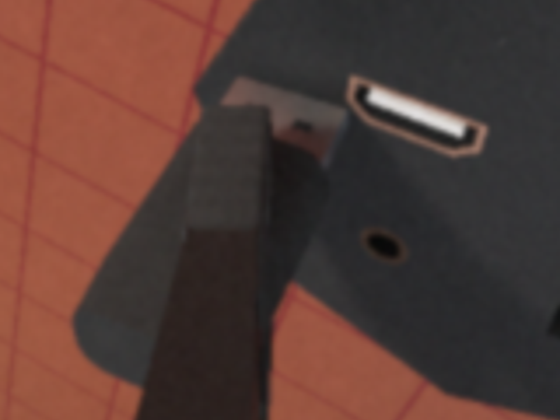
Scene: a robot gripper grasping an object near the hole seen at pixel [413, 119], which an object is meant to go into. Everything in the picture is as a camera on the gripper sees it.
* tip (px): (293, 104)
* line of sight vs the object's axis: 52 degrees
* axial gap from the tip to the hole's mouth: 0.0011 m
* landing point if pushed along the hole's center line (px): (296, 98)
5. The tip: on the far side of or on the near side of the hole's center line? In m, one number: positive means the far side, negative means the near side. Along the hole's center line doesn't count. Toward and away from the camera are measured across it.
0.0065
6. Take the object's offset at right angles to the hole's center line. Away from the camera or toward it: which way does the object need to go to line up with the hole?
toward
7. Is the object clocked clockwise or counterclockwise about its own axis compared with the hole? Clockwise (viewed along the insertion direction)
counterclockwise
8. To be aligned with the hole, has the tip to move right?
yes
